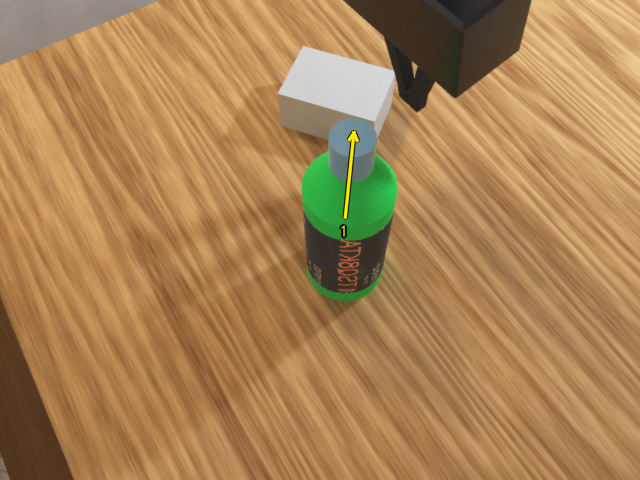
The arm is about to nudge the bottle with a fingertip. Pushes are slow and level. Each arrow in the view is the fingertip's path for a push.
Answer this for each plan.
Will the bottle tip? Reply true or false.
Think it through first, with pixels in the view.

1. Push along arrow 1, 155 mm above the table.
Center of mass: [347, 223]
Path: [345, 217] to [354, 132]
The push is 155 mm up, and the edge of the base is 31 mm past the center of mass.
Tipping takes table friction over about 0.2, and most tables have more.
Answer: true
